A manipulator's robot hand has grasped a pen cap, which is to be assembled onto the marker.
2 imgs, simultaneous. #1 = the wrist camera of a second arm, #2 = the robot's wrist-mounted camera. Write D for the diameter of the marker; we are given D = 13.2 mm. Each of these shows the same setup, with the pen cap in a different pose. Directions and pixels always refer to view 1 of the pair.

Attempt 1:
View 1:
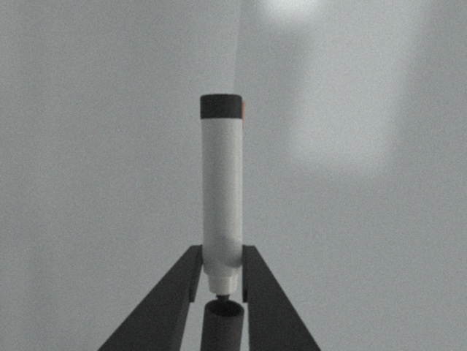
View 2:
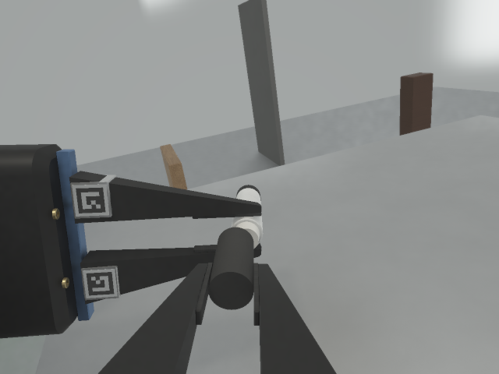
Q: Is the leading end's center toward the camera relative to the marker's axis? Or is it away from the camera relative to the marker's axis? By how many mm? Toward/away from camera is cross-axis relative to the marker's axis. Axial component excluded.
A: toward, 5 mm
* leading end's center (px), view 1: (224, 308)
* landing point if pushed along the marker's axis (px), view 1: (224, 305)

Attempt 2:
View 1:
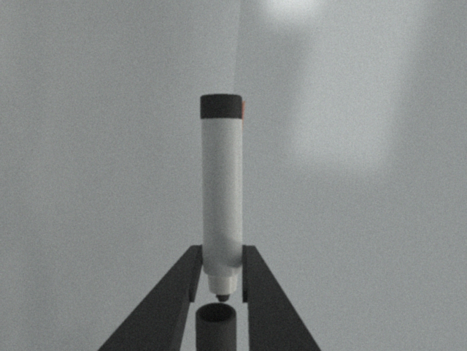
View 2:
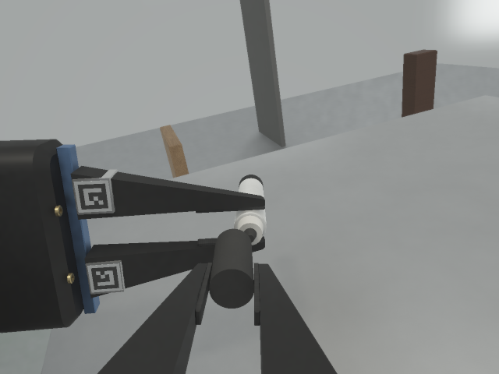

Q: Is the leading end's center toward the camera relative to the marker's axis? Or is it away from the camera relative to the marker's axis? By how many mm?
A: toward, 8 mm
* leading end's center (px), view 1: (215, 312)
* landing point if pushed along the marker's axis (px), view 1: (215, 309)

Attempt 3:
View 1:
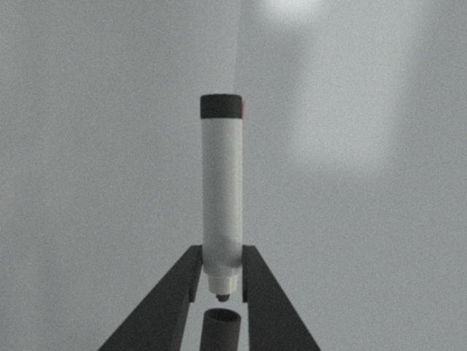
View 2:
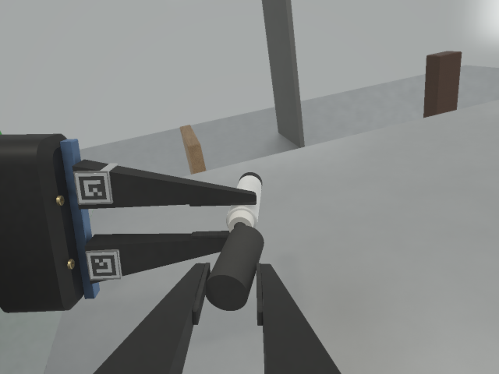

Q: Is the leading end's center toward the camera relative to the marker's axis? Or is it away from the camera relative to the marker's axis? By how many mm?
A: away, 4 mm
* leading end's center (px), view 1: (222, 314)
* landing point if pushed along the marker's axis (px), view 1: (222, 295)

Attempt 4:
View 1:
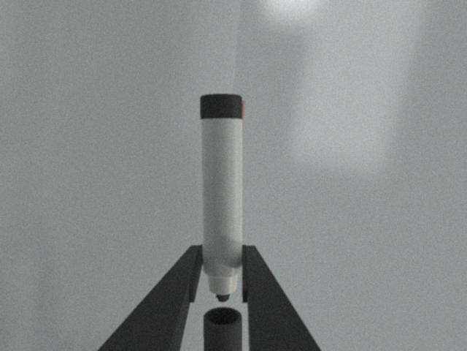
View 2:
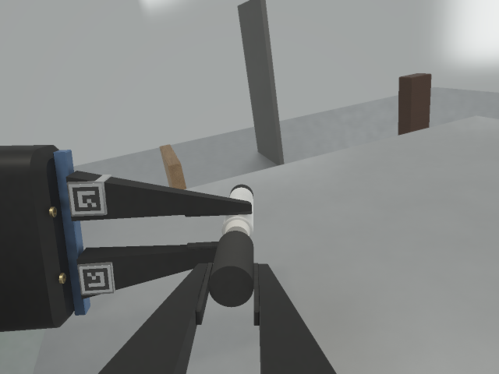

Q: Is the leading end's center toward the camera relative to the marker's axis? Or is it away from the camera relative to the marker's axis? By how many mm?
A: 0 mm
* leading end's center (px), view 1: (222, 316)
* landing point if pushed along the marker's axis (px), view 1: (222, 300)

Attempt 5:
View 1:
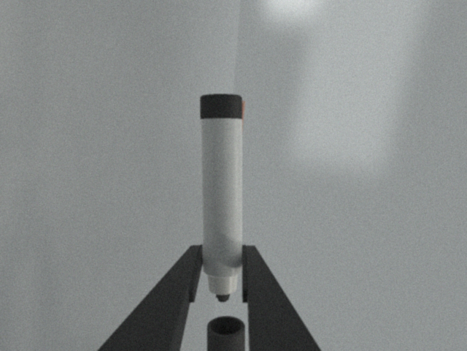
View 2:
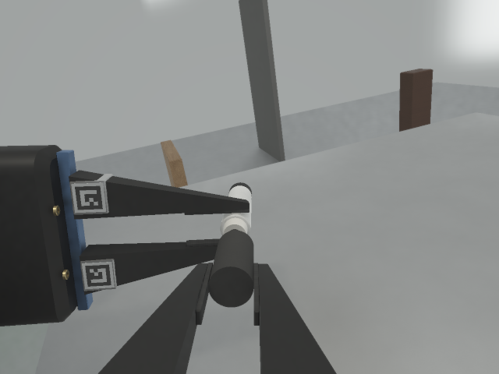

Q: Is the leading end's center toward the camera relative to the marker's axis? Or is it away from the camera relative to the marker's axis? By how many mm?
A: away, 1 mm
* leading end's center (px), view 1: (225, 325)
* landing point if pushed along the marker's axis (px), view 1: (225, 298)

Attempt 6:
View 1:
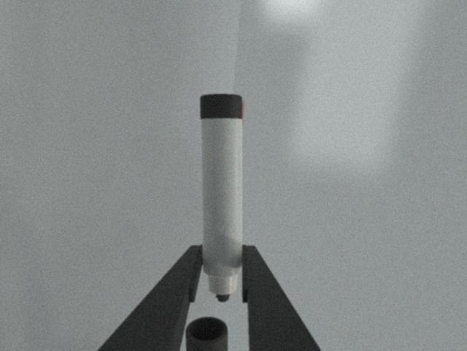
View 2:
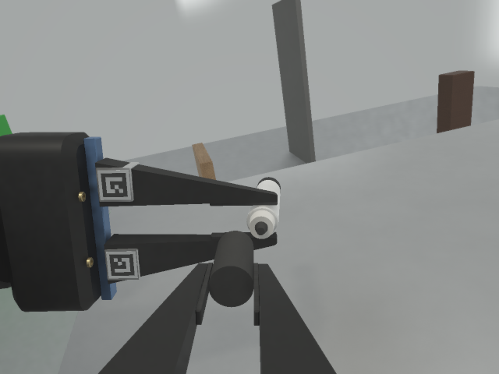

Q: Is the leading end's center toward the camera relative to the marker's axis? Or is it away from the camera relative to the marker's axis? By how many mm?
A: toward, 11 mm
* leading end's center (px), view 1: (206, 329)
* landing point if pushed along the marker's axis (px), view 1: (206, 313)
